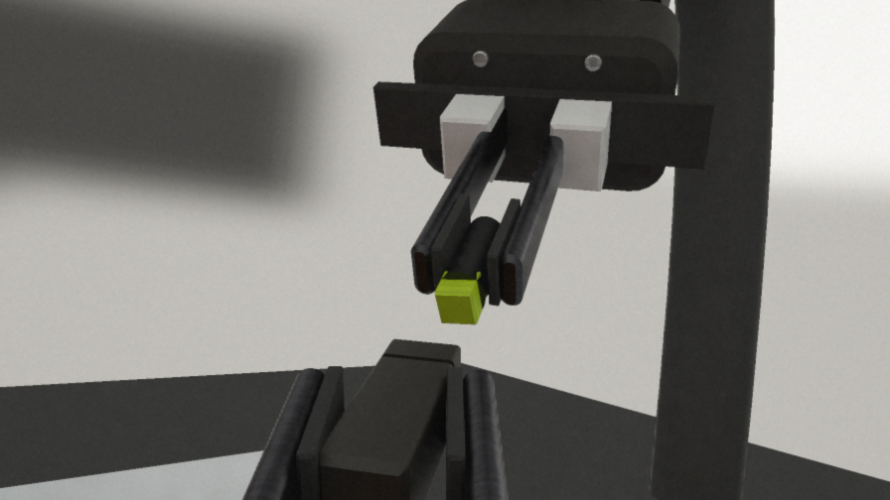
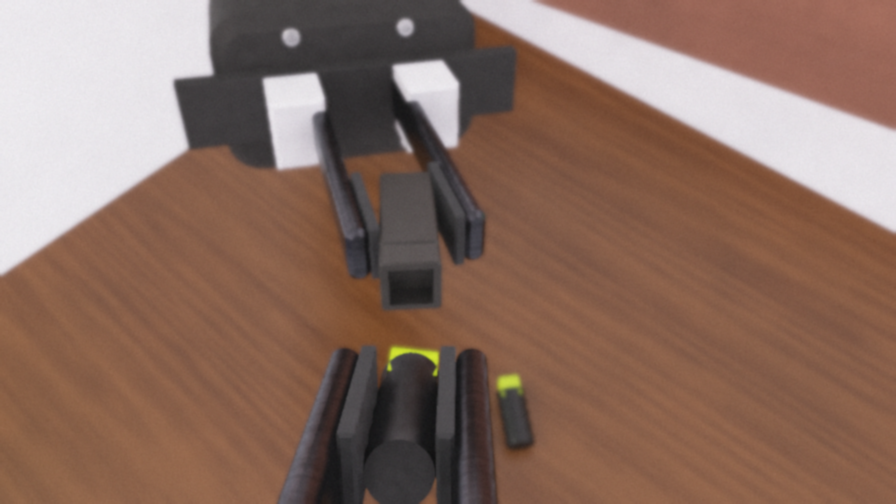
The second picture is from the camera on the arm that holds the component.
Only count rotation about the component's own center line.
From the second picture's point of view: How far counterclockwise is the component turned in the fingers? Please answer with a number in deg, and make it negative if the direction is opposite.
-6.9
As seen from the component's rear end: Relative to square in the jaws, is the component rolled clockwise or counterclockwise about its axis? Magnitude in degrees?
clockwise, 6.9°
